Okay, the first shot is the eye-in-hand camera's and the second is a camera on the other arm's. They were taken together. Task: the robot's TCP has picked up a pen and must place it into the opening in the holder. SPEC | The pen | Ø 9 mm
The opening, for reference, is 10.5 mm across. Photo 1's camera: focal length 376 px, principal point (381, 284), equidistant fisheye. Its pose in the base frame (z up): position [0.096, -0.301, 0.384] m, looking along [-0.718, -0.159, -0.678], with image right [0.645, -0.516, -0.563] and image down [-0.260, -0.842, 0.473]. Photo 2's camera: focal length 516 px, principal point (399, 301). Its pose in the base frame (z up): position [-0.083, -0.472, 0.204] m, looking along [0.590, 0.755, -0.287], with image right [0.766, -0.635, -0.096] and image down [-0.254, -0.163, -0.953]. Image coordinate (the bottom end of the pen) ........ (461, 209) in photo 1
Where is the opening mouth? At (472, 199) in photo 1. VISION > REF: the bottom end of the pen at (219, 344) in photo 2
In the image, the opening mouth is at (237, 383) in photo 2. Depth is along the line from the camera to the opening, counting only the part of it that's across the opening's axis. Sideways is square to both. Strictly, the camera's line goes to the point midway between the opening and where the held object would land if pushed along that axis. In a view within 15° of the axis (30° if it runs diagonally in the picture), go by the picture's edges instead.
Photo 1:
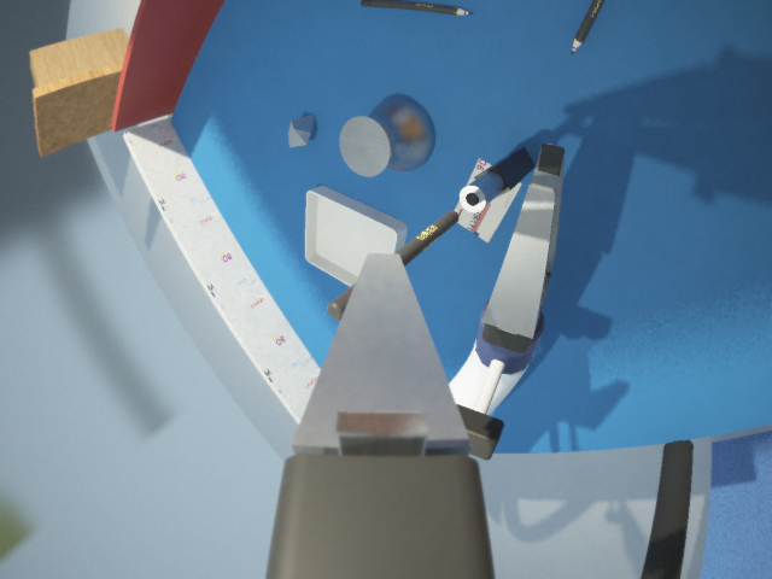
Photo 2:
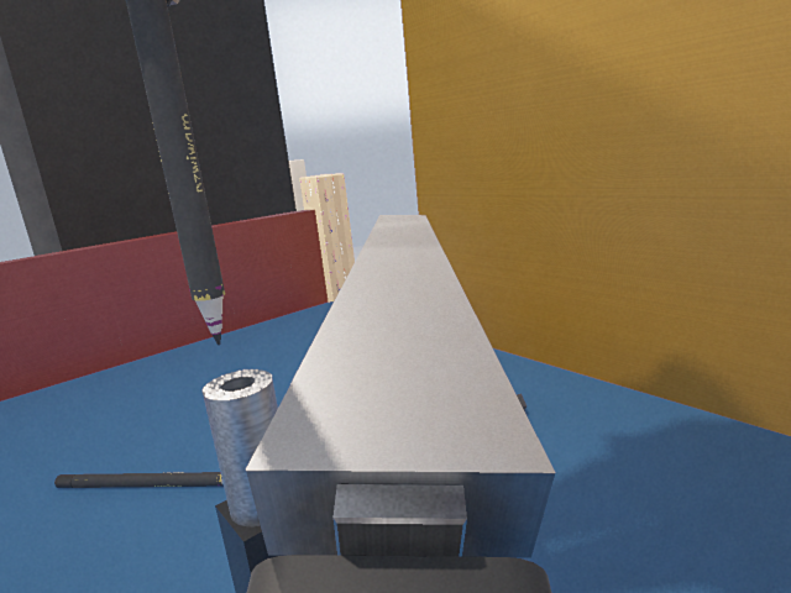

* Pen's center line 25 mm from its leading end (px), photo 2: (201, 261)
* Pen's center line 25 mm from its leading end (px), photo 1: (446, 221)
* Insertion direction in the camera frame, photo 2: [0.10, 0.95, 0.29]

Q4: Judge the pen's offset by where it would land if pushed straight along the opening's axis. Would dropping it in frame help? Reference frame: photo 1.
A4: No

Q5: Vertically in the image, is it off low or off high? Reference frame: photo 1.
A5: Low
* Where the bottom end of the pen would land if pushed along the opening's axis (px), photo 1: (469, 203)
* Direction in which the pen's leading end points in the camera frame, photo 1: [0.56, -0.47, 0.68]
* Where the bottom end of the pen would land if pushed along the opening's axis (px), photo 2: (228, 389)

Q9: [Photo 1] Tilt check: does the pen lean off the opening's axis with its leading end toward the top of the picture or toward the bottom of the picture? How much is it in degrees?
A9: 0 degrees
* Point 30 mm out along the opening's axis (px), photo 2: (218, 290)

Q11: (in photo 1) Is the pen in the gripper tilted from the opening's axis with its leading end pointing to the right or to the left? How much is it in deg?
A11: 0 degrees
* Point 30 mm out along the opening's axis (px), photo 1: (455, 212)
